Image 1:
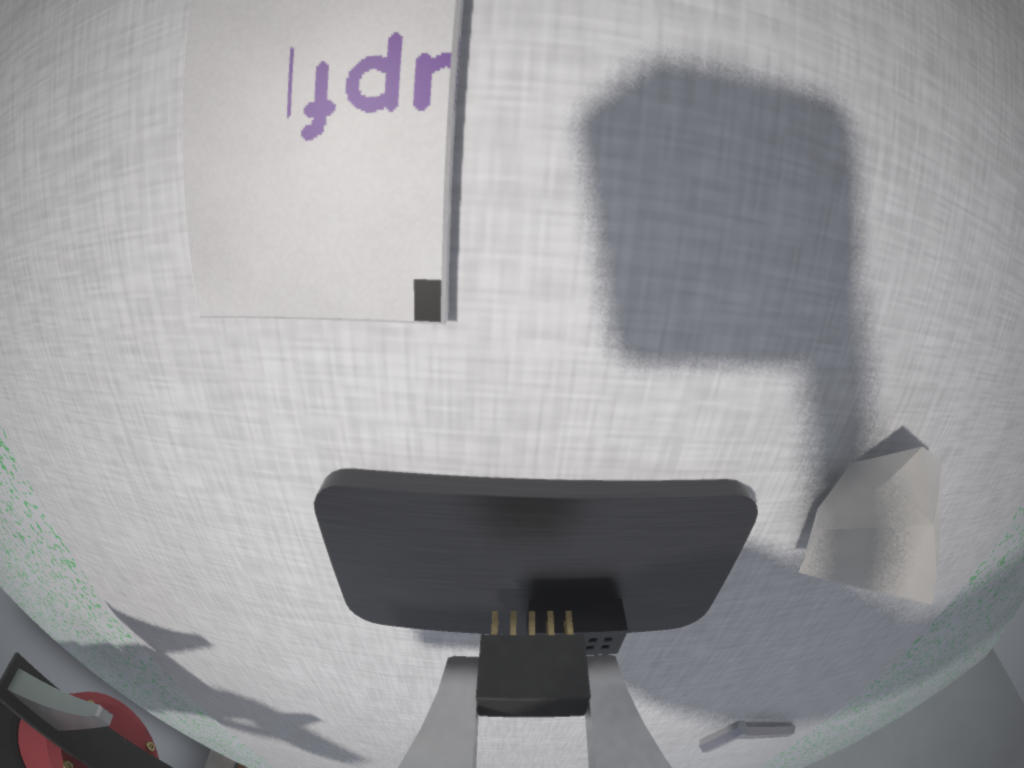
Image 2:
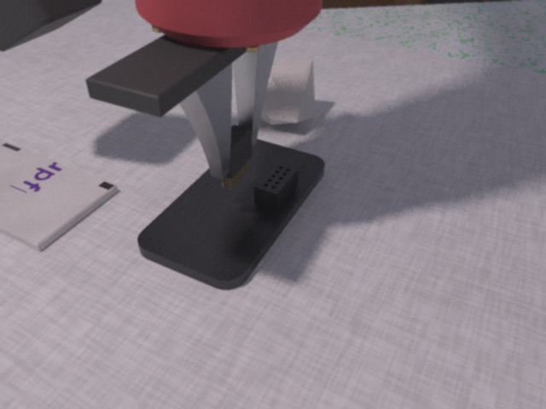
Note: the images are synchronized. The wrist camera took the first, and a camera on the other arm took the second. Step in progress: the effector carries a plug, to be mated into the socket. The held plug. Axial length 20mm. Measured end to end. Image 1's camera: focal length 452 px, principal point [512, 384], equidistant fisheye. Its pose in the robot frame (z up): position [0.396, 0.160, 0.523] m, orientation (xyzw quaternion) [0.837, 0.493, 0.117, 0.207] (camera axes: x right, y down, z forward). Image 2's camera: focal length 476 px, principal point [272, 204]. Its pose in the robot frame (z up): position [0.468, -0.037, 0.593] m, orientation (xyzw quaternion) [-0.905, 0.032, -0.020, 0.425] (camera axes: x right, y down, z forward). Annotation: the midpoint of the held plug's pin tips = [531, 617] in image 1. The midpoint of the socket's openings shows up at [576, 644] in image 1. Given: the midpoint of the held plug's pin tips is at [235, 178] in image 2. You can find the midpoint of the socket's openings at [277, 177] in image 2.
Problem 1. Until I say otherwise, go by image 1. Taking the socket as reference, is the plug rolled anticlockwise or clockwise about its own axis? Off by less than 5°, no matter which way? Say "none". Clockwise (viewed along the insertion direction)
none
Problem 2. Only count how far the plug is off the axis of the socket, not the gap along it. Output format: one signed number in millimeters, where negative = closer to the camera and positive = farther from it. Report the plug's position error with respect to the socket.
-15
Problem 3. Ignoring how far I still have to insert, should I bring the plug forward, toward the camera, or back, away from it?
I should bring it back.
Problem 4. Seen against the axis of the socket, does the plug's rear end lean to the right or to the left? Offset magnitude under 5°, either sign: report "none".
none
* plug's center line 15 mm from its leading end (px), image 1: [532, 683]
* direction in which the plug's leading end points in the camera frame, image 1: [0.02, -0.42, 0.91]
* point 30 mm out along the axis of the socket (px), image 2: [278, 115]
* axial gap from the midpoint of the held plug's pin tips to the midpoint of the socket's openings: 2 mm
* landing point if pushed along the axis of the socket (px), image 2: [235, 181]
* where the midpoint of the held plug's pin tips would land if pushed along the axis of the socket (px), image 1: [531, 611]
